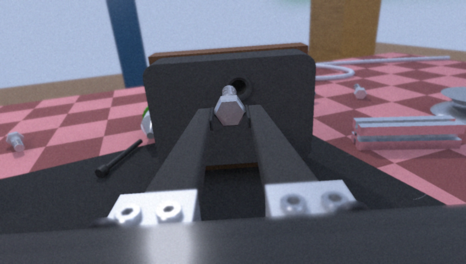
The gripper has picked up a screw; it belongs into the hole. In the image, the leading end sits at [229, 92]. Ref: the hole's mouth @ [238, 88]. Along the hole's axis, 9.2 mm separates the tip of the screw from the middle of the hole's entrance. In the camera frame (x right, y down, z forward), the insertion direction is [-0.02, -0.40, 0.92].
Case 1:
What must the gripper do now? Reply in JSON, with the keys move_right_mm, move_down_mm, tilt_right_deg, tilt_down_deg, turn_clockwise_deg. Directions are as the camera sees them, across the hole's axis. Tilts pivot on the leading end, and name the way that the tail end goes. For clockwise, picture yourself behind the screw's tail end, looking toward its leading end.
{"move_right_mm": 5.6, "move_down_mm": 0.2, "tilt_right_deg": 0, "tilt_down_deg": 0, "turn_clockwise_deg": 0}
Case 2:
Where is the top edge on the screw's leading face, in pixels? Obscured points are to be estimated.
[229, 85]
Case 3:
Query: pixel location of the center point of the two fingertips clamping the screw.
[229, 110]
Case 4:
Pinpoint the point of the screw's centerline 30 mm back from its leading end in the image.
[229, 110]
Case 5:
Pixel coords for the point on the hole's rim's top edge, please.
[238, 80]
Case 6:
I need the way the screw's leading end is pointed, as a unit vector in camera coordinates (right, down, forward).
[-0.02, -0.40, 0.92]
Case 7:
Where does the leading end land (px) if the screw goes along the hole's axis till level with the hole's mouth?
[229, 88]
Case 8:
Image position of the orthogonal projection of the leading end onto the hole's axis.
[239, 92]
